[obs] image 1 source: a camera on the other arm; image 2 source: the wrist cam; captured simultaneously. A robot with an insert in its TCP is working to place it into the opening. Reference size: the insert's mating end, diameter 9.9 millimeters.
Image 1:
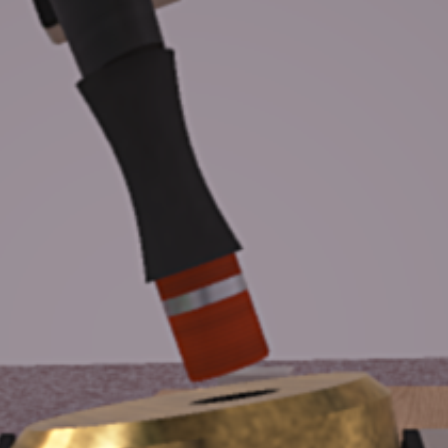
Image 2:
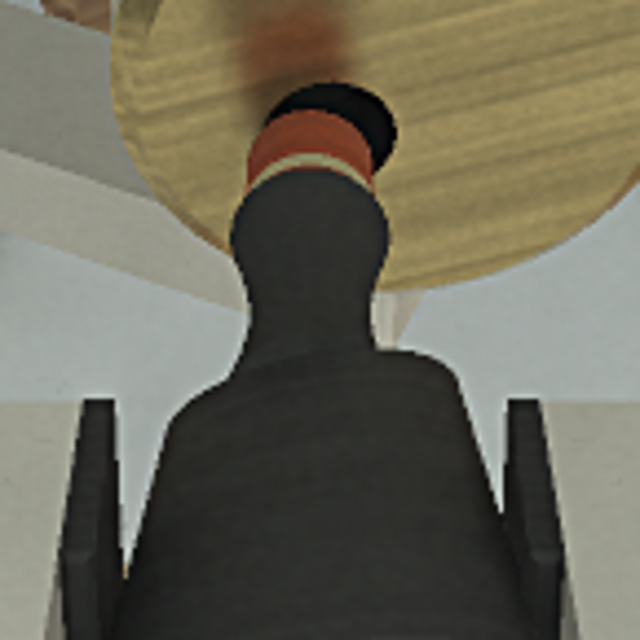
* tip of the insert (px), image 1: [230, 368]
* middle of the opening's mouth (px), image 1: [234, 396]
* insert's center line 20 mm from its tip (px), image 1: [172, 204]
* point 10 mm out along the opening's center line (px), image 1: [220, 312]
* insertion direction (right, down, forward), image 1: [0.16, 0.99, 0.01]
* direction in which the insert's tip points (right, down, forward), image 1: [0.33, 0.94, 0.07]
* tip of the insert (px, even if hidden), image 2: [309, 163]
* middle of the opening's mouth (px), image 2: [328, 137]
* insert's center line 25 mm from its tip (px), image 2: [310, 324]
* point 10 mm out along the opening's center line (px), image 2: [338, 213]
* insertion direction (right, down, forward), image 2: [-0.04, -0.61, 0.79]
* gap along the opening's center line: 3.5 mm
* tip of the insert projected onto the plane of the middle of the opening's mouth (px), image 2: [306, 138]
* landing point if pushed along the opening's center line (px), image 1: [234, 397]
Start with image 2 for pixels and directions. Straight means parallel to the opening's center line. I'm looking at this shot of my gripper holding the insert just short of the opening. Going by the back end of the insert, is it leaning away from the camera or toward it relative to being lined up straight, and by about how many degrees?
Toward the camera, 11°
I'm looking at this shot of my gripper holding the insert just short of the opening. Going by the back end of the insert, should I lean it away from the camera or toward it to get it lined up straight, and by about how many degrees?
Away from the camera, 11°
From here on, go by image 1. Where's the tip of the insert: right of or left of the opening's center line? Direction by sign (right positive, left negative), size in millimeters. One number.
0.0
